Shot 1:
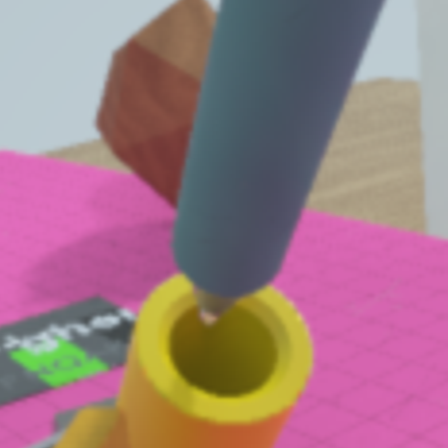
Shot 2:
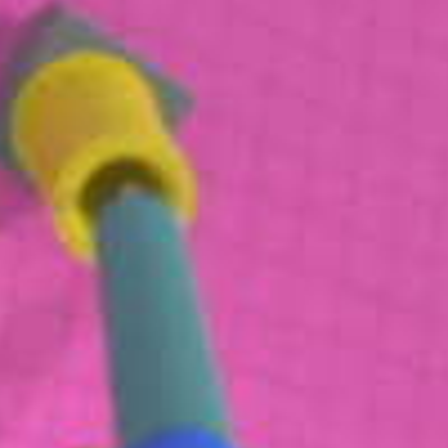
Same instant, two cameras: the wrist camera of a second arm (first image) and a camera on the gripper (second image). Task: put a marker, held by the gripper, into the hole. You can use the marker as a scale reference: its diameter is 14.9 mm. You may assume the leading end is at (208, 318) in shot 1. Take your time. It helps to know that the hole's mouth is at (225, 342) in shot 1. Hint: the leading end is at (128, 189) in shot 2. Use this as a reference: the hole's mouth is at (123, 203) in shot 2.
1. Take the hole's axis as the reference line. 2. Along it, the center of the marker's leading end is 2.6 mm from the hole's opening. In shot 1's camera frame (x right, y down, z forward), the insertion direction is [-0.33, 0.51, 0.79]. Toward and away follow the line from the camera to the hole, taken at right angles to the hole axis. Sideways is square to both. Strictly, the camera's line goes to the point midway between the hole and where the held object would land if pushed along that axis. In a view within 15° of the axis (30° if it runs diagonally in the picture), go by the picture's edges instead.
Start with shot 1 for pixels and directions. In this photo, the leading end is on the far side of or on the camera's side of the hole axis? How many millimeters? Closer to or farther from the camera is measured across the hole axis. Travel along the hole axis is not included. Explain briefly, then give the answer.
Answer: Shot 1: leading end at (208, 318), hole at (225, 342)
Shot 2: leading end at (128, 189), hole at (123, 203)
Let g be the gap along the axis, d the offset away from shot 1's camera, and s the offset to the right in shot 1
s ≈ -3.5 mm
In shot 1 it looks 2.4 mm out along the axis: 0.56 g + 0.83 d + 0.02 s = 2.4
In shot 2 it looks 1.9 mm across the axis (right is positive): 0.98 d - 0.21 s = 1.9
Solving: g = 2.6 mm, d = 1.2 mm
Final answer: Far side, 1.2 mm
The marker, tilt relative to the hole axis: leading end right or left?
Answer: Right
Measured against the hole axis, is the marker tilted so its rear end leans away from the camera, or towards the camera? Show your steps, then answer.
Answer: If it were straight, the marker would be seen about 35° from end-on
It's seen about 28° from end-on
Its rear end leans 35 - 28 = 7° towards the camera, so its leading end points away from the camera
Final answer: Towards
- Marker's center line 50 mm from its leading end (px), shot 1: (268, 106)
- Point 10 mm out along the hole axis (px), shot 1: (240, 305)
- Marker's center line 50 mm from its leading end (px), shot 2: (151, 316)
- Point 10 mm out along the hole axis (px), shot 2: (134, 225)
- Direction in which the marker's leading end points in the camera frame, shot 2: [0.00, -0.47, 0.89]
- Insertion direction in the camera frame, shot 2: [-0.13, -0.46, 0.88]
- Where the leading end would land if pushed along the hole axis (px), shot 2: (125, 184)
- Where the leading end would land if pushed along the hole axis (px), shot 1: (205, 327)
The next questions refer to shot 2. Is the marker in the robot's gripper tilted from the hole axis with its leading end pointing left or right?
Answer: Right
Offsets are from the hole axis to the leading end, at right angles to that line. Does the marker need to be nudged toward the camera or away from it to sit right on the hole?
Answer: Away from it
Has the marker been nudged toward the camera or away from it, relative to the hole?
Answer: Toward it
